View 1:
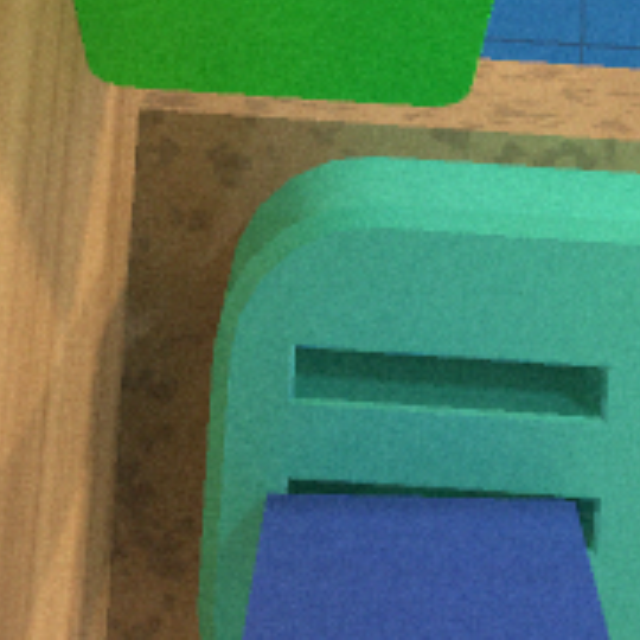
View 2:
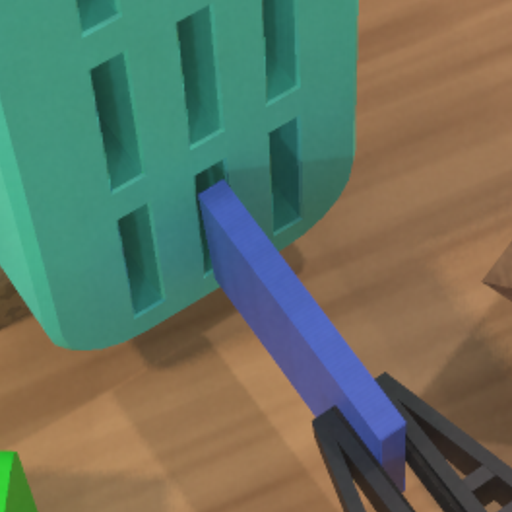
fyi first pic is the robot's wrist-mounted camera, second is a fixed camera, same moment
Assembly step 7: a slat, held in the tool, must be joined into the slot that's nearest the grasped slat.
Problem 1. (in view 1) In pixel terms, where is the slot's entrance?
(440, 516)

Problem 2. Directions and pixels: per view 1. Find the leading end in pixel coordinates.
(419, 518)

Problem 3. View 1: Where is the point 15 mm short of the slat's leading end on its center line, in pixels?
(424, 635)

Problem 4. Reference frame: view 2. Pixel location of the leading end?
(218, 230)

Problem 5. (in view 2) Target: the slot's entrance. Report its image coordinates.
(215, 219)

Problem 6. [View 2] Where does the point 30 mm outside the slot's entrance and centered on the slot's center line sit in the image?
(358, 410)

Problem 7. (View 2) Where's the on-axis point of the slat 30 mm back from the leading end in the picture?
(361, 423)

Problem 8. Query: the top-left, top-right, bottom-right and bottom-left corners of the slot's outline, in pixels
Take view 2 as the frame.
(195, 176), (224, 160), (233, 259), (206, 274)

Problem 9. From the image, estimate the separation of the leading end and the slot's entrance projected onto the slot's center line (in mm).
0.6 mm

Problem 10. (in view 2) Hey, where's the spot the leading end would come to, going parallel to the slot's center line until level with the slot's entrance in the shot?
(215, 226)

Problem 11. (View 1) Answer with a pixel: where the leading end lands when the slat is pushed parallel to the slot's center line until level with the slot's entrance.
(419, 514)

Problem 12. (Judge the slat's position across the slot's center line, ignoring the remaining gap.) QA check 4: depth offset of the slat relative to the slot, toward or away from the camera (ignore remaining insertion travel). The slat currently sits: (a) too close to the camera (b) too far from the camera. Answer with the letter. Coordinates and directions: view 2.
b

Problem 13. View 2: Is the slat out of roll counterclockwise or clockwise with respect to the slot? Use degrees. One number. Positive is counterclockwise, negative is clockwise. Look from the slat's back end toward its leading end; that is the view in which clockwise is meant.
4

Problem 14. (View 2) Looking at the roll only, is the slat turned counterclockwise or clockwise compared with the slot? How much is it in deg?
Counterclockwise, 4 degrees
